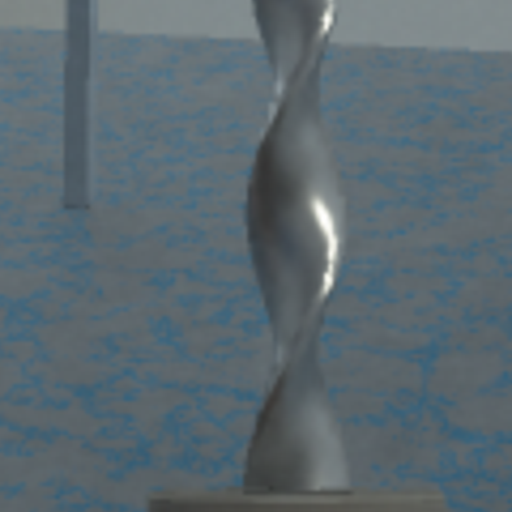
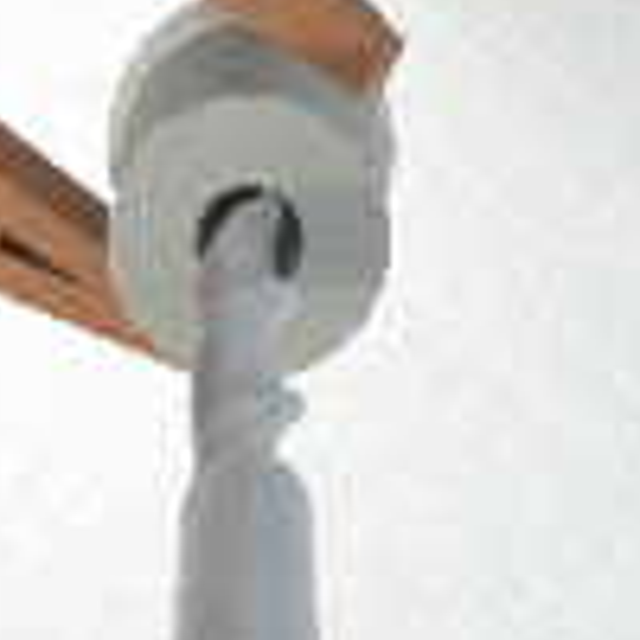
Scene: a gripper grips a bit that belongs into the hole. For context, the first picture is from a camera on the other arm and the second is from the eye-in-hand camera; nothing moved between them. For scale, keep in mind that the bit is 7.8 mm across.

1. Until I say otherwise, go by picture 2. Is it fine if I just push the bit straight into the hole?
Yes. It's lined up and straight, so slide it straight in.
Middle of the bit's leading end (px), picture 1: (296, 488)
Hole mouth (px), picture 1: (296, 491)
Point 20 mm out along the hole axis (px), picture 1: (296, 212)
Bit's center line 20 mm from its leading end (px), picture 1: (296, 210)
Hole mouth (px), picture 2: (249, 240)
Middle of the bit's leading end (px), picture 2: (249, 241)
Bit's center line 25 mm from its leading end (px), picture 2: (248, 362)
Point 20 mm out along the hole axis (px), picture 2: (248, 334)
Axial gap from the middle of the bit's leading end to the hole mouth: 0.1 mm
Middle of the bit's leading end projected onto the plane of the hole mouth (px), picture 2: (249, 240)
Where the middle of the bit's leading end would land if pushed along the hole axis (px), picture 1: (296, 491)
